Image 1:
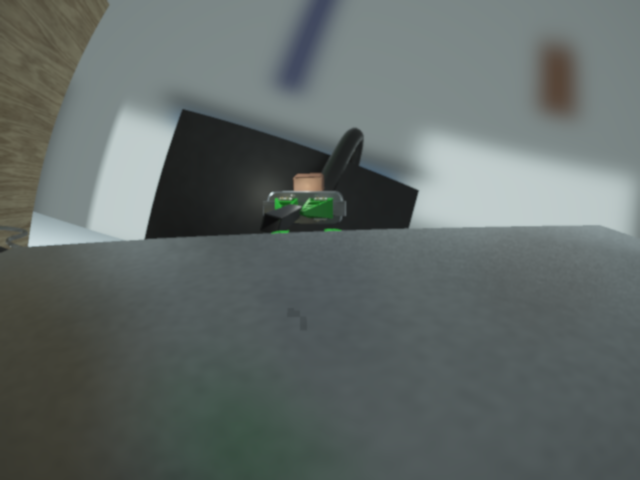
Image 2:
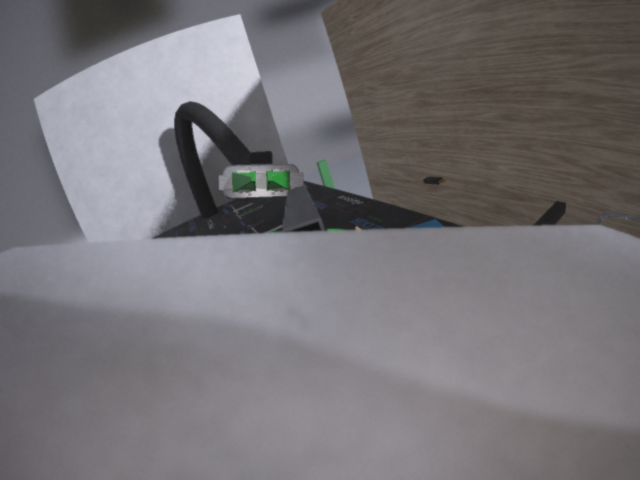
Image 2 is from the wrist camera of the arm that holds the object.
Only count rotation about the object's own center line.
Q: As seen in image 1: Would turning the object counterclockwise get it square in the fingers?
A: Yes

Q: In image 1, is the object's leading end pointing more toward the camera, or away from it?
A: Toward

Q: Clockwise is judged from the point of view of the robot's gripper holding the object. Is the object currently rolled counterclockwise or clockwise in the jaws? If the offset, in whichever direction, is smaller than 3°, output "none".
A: Counterclockwise
